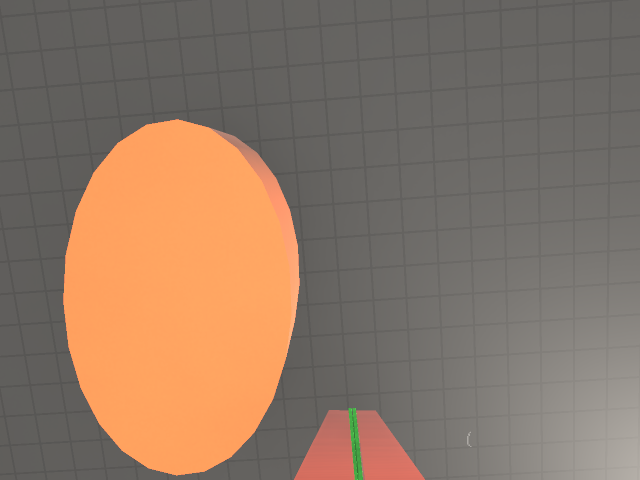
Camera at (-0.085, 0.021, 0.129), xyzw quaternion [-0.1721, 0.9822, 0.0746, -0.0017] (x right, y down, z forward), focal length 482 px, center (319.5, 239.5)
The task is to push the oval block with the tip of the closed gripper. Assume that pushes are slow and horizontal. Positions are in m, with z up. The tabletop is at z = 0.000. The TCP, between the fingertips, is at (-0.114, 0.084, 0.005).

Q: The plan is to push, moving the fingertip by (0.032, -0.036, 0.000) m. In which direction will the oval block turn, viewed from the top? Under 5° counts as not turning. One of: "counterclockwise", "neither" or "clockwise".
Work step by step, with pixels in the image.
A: The push goes from (351, 423) to (283, 262).
In the image, it goes mostly up.
The center of mass is at (194, 291). Projected to the push's height, it's at (203, 283).
The push's line passes right of the center of mass.
Pushing up, right of the center of mass, turns it counterclockwise.
Answer: counterclockwise
